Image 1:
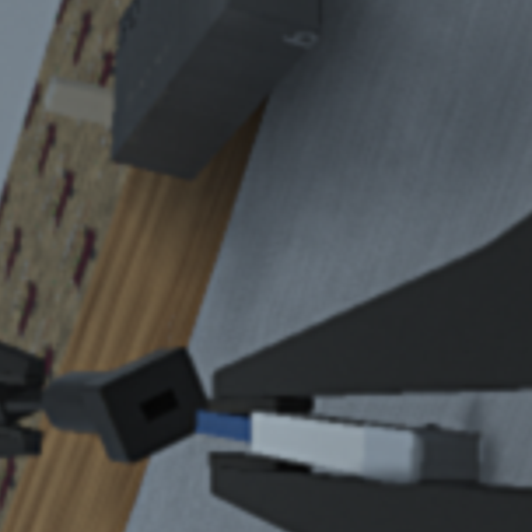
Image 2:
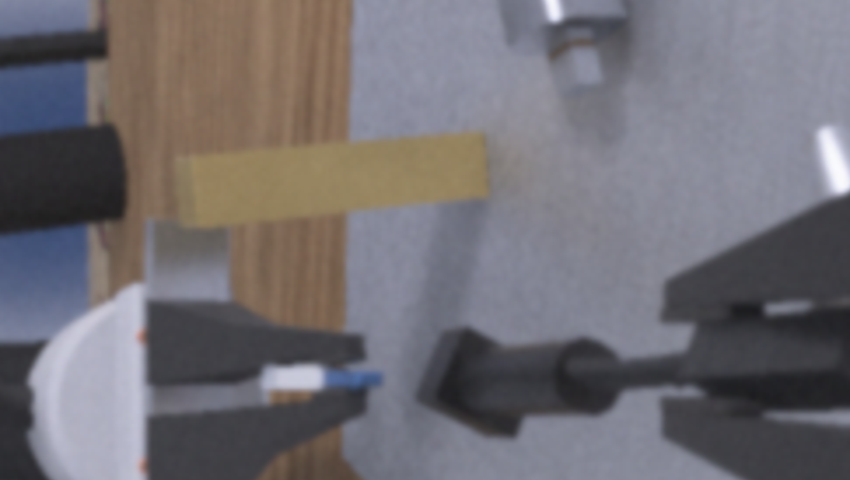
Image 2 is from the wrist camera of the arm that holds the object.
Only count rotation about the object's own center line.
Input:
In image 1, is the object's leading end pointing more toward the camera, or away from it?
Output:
Toward
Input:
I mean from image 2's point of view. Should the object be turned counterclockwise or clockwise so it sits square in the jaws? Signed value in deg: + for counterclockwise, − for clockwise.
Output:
25
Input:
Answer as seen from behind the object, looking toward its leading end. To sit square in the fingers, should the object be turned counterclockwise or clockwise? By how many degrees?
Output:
25 degrees counterclockwise
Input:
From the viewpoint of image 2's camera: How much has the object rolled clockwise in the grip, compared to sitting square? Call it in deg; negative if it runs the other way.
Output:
25
